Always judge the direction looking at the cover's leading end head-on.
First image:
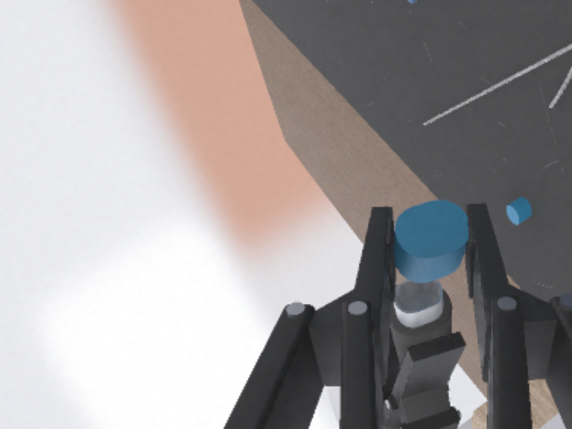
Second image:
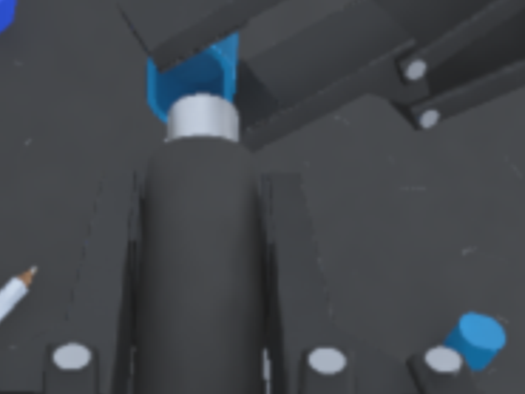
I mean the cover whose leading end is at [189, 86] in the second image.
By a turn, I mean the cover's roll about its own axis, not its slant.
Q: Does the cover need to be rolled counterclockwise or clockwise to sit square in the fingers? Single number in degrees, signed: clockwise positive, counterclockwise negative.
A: -21
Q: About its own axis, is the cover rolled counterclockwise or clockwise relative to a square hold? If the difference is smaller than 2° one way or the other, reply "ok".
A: clockwise
